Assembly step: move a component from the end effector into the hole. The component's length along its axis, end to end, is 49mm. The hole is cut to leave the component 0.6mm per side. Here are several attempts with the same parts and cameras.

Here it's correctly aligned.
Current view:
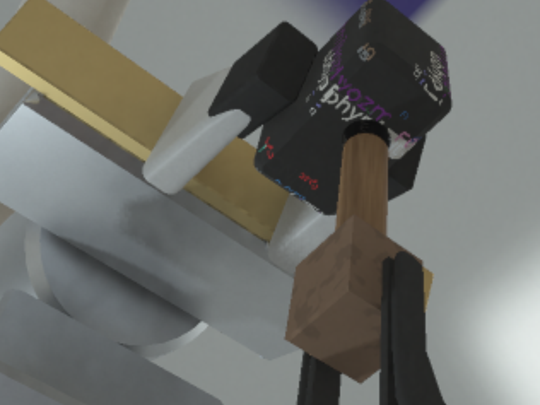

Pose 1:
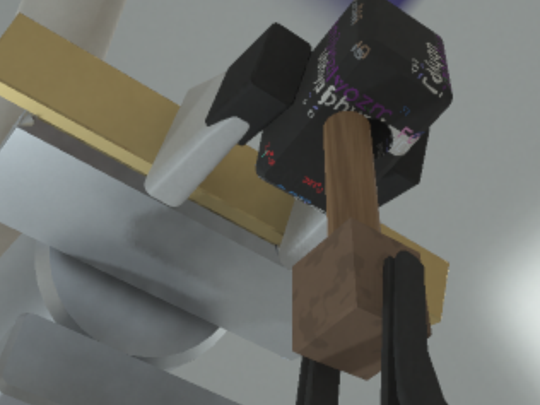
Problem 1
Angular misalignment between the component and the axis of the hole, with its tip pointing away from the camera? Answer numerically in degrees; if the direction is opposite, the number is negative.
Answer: -8
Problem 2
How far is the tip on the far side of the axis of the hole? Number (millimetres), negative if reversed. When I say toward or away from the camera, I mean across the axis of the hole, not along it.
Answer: -4.0
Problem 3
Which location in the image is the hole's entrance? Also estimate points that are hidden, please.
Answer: (368, 139)

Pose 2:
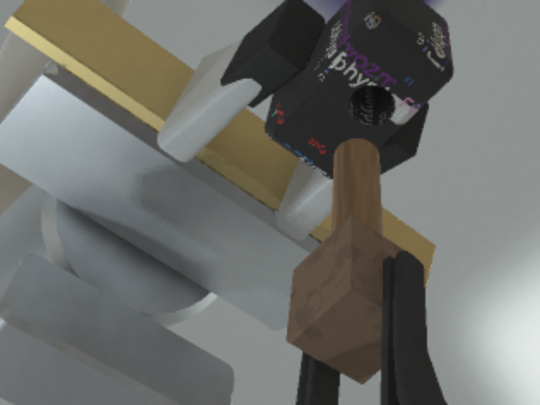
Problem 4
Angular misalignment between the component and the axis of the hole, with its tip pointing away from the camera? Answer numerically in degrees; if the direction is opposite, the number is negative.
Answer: 2
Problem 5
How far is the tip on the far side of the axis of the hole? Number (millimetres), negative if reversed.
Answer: 3.3
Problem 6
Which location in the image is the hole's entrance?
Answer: (372, 105)

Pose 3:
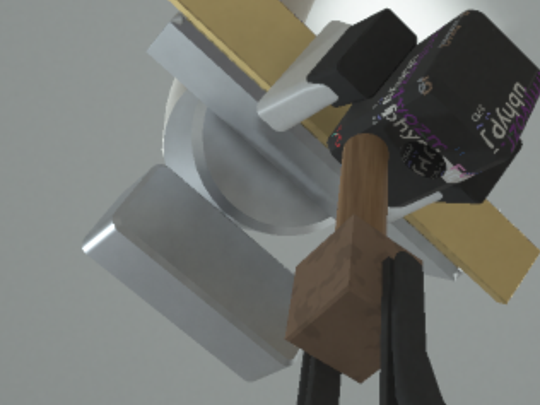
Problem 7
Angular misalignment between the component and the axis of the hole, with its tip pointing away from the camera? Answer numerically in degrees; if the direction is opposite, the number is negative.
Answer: 23
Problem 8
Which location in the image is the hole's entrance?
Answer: (423, 160)

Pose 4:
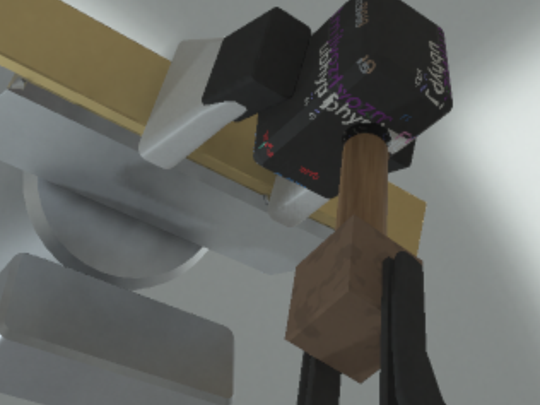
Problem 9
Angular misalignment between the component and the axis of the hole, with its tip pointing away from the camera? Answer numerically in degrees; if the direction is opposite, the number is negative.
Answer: 14
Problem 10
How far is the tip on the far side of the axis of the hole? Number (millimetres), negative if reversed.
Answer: 0.0
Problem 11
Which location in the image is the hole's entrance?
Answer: (366, 139)

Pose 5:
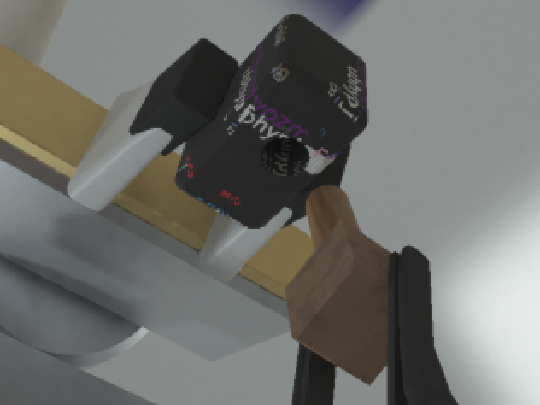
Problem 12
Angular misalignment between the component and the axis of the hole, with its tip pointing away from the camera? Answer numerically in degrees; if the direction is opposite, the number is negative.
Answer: 20
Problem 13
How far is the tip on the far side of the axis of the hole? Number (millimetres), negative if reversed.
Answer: 6.6
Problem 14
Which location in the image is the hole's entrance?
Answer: (285, 157)

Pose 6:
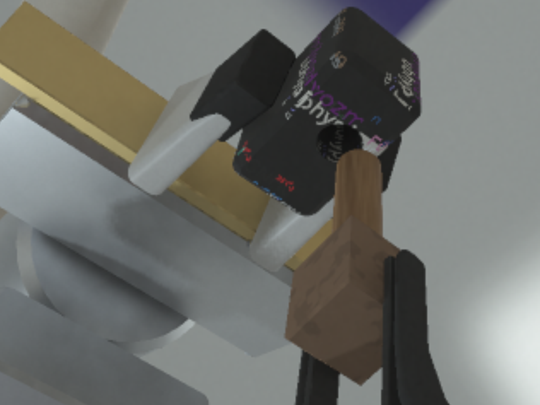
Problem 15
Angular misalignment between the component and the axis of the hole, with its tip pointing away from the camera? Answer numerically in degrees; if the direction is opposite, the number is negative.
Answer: 6
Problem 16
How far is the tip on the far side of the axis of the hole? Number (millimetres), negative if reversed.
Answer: -1.1
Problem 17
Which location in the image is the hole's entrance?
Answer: (339, 143)

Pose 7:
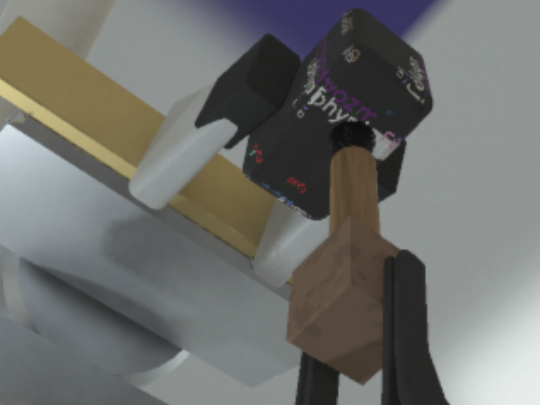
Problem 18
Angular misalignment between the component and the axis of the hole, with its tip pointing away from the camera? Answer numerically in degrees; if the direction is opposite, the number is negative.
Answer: 0
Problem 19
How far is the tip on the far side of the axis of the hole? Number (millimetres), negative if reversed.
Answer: 0.2
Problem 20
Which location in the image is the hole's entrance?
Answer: (352, 141)
